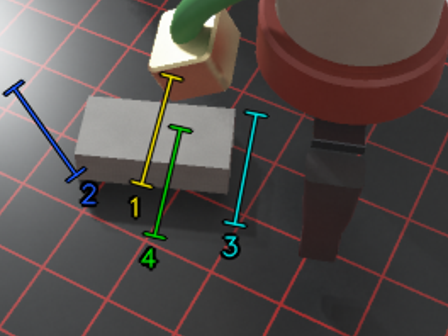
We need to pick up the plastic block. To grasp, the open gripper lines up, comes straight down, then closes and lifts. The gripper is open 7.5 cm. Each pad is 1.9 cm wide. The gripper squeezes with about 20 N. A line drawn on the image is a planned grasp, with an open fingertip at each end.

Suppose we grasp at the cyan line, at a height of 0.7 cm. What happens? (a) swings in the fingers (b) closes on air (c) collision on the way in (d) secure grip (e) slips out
e
